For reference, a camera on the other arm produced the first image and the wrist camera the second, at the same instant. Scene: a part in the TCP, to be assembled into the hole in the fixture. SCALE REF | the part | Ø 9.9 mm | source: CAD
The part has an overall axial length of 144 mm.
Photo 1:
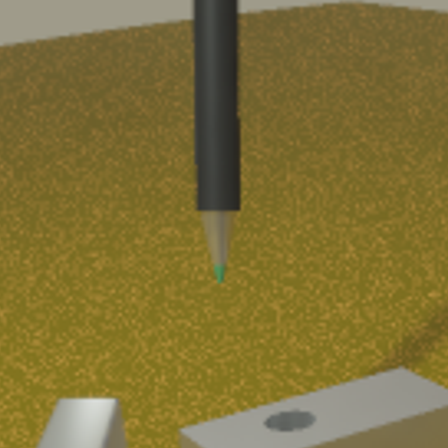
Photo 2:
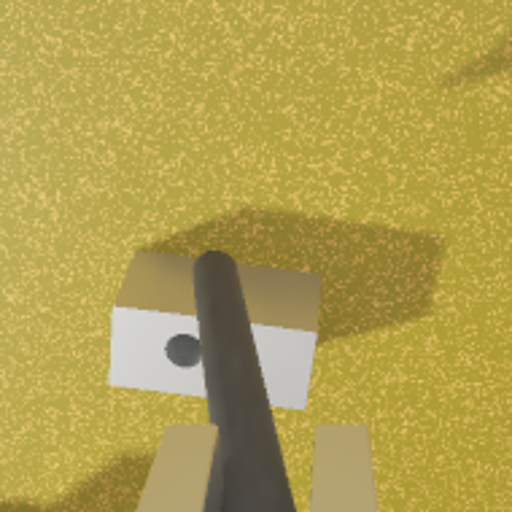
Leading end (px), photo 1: (220, 283)
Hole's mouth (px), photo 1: (290, 420)
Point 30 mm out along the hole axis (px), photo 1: (278, 276)
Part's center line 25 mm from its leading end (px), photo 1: (217, 169)
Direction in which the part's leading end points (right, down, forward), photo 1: [0.01, 0.98, 0.20]
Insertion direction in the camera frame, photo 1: [0.04, 0.91, 0.41]
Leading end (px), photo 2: (211, 251)
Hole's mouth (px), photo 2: (184, 350)
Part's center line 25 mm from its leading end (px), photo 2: (217, 285)
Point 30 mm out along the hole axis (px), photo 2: (168, 414)
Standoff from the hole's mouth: 18.7 mm
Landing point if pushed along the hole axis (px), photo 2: (220, 218)
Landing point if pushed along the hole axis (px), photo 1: (227, 362)
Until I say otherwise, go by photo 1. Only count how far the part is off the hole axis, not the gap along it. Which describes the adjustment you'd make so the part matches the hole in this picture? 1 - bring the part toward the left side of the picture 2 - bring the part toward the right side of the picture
2
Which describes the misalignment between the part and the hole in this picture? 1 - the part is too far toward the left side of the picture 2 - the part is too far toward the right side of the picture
1
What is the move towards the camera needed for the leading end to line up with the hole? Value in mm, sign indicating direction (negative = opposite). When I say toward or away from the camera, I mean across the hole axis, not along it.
37.7
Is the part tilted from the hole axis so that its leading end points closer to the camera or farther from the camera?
Closer
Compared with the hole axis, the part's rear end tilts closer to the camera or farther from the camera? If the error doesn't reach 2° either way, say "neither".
Farther
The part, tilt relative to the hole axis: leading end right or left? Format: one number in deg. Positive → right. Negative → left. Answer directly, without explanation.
-3.5
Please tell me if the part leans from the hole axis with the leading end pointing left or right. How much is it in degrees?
3.5° left
